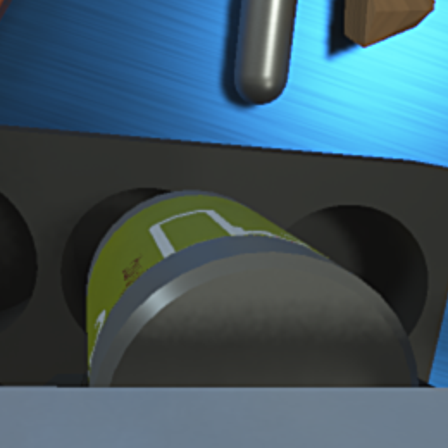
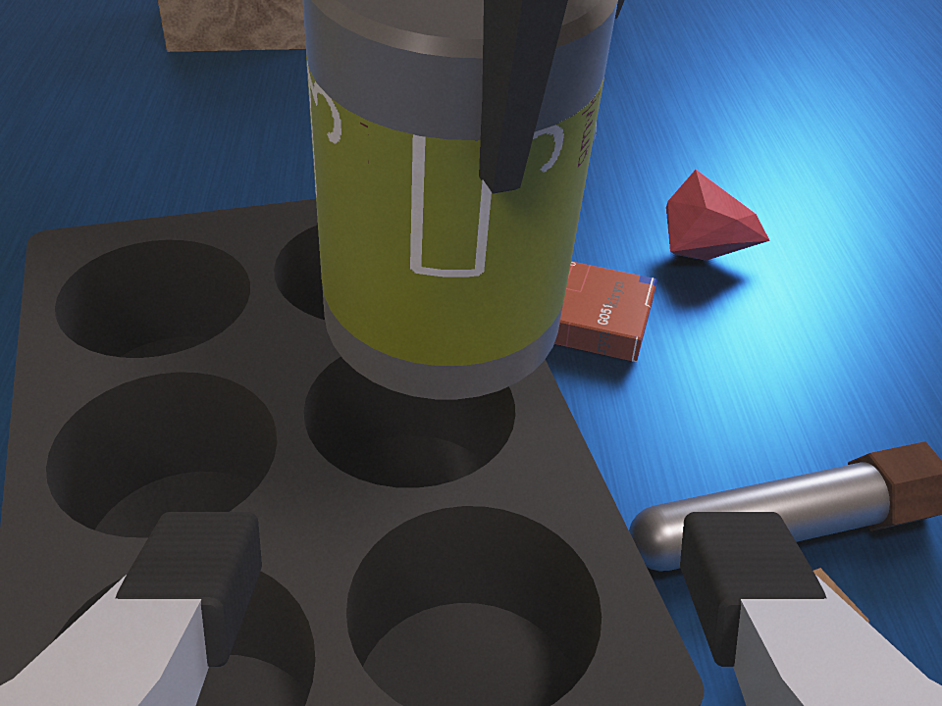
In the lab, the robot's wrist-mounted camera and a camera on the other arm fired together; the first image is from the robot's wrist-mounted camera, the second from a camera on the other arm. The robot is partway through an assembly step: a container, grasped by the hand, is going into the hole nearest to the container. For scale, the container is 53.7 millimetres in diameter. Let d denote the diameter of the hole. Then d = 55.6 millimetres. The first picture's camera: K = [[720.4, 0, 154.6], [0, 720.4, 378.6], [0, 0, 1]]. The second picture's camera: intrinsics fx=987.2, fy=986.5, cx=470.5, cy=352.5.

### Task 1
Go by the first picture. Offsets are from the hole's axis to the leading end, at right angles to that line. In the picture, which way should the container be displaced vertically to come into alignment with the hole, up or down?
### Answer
Down
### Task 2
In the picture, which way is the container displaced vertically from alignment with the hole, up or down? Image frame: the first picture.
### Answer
Up
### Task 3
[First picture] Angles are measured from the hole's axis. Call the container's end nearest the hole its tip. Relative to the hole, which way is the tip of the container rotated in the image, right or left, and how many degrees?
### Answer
Left, 6 degrees
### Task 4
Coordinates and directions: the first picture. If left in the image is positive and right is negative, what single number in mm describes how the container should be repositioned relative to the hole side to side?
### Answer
+11 mm
